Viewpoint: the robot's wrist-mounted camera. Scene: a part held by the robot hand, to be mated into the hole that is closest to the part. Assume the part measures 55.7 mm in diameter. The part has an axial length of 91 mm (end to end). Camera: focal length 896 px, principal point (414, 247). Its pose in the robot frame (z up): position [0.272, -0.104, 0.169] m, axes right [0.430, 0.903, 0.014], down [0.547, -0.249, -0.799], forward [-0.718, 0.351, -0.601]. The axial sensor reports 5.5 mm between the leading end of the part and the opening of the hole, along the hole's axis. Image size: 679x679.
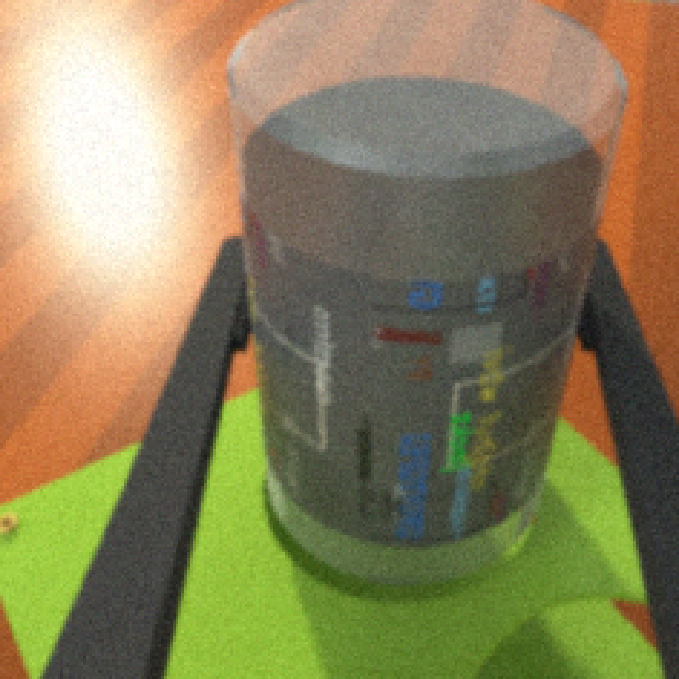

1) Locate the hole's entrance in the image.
(400, 477)
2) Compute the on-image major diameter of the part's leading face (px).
255
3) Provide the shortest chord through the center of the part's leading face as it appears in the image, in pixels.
208
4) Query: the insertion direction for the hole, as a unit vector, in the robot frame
[0.00, 0.00, -1.00]
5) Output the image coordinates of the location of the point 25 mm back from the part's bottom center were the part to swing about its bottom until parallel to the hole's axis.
(406, 376)
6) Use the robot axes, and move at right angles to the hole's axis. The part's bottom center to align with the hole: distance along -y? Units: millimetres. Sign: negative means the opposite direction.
+0.4
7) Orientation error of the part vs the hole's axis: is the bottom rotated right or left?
left
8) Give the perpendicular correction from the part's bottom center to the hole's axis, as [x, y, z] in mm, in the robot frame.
[-1.4, -0.4, 0.0]
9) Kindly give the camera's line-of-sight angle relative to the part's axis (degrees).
37.8
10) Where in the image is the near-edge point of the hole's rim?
(399, 603)
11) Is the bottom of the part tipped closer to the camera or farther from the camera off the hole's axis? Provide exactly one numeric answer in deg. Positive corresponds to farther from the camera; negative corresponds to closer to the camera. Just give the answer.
+1.7
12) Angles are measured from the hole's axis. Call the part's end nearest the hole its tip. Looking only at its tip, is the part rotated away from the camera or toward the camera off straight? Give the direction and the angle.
Away from the camera, 1.7°
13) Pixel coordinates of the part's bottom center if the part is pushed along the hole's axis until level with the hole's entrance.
(405, 481)
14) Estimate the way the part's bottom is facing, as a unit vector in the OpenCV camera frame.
[-0.04, 0.78, 0.62]
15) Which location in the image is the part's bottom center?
(405, 464)
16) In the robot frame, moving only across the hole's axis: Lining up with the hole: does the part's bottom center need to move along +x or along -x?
-x
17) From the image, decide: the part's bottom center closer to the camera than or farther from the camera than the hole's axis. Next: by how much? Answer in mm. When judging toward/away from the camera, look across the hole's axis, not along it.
1.1 mm closer
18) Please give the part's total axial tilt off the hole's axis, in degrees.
2.3
